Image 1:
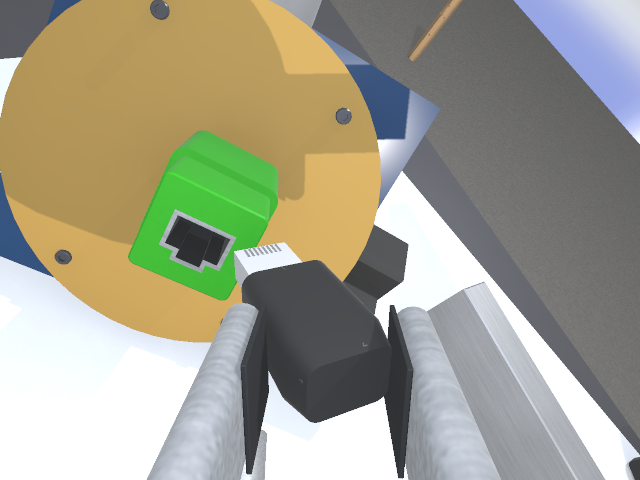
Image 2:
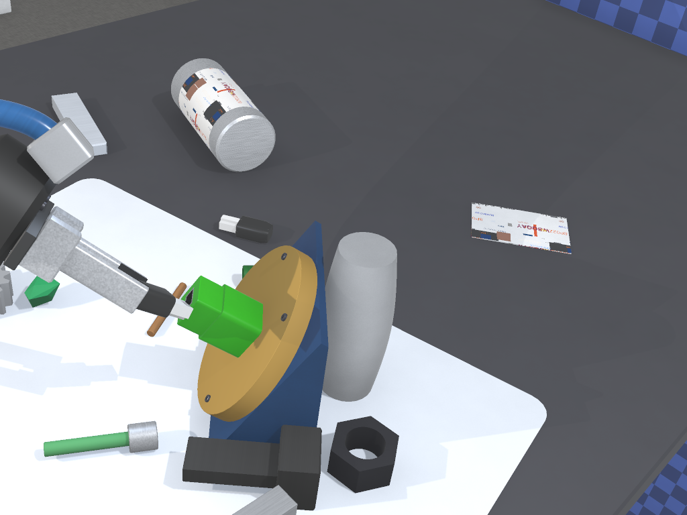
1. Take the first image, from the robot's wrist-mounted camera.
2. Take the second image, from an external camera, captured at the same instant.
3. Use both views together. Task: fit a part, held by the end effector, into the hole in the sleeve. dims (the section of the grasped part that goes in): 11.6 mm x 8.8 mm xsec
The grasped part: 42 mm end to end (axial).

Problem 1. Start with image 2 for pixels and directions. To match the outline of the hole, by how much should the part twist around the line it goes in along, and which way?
Clockwise, 29°.
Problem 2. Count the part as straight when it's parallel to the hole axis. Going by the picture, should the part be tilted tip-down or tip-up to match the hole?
tip-down
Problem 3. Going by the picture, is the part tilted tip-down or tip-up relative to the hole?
tip-up
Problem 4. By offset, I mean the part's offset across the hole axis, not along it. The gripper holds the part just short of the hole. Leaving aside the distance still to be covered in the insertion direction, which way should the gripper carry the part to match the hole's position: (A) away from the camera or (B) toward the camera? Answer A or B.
A
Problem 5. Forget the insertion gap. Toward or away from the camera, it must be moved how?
Away from the camera
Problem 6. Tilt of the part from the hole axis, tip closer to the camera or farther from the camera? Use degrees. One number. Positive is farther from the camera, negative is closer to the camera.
+20
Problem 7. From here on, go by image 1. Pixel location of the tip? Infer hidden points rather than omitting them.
[259, 259]
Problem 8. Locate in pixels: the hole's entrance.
[197, 241]
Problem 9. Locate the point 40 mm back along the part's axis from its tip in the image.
[346, 378]
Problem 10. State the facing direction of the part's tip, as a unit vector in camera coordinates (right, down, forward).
[-0.43, -0.41, 0.81]
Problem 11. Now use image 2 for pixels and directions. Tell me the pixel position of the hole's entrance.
[188, 299]
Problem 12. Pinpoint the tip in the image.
[186, 309]
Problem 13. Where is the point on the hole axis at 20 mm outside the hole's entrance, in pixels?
[159, 284]
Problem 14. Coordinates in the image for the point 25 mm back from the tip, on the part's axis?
[151, 298]
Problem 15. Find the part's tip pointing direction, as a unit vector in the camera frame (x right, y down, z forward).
[0.65, 0.29, 0.70]
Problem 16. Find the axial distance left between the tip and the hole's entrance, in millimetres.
2 mm
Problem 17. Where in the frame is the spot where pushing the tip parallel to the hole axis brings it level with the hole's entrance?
[189, 311]
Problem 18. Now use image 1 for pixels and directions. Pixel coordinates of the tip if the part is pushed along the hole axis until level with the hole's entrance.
[260, 255]
